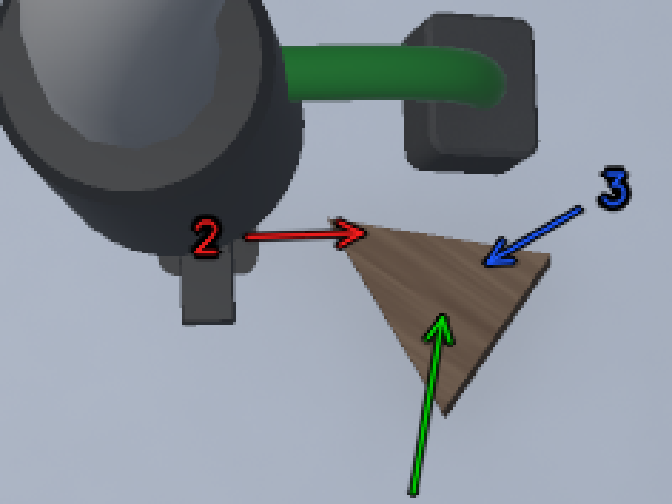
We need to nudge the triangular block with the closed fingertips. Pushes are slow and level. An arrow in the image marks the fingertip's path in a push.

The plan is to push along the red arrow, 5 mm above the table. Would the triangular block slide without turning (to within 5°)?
No
